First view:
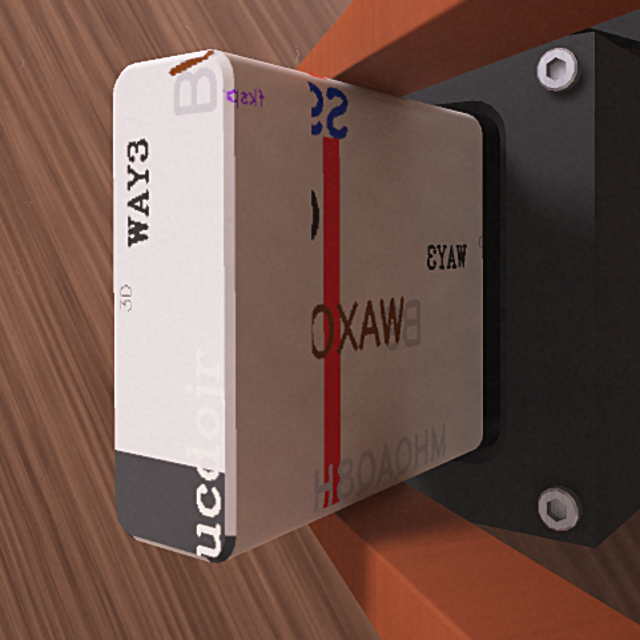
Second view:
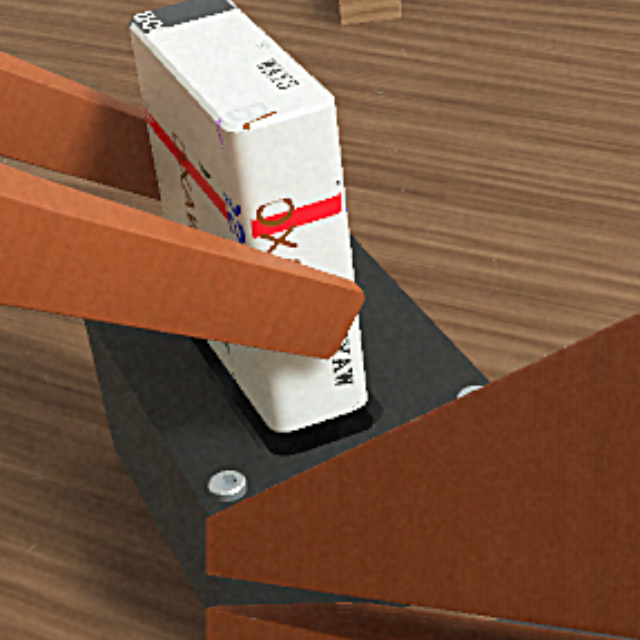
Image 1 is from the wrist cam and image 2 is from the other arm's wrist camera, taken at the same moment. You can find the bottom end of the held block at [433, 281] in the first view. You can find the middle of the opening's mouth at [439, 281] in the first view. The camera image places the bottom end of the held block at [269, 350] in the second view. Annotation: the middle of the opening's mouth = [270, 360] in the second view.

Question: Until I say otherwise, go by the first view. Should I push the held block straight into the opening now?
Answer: Yes. It's lined up and straight, so push it straight in.

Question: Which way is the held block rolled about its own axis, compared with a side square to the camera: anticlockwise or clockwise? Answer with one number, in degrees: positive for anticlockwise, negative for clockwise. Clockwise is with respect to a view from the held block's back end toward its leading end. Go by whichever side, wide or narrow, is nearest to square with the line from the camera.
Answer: -6
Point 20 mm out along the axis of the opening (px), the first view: [377, 286]
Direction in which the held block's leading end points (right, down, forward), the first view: [0.58, -0.01, 0.81]
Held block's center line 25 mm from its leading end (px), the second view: [252, 239]
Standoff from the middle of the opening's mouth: 3 mm
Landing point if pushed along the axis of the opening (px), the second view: [270, 361]
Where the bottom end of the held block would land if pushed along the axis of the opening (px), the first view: [440, 281]
